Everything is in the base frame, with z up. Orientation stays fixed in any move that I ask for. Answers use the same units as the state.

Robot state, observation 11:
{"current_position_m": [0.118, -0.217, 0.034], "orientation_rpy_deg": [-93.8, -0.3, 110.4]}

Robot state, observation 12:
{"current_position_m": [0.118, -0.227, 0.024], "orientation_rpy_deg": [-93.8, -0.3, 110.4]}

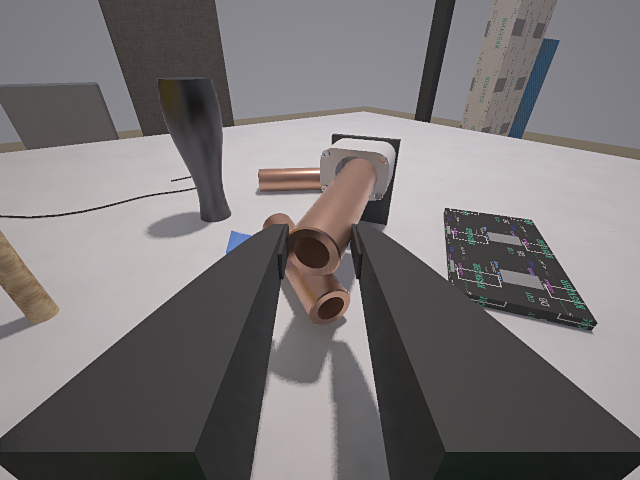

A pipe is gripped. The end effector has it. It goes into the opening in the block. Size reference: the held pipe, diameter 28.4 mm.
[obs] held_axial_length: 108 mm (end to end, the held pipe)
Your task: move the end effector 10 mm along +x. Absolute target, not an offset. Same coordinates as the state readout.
[0.128, -0.227, 0.024]
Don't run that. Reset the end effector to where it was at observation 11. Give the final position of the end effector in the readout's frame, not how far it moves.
[0.118, -0.217, 0.034]
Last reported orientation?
[-93.8, -0.3, 110.4]
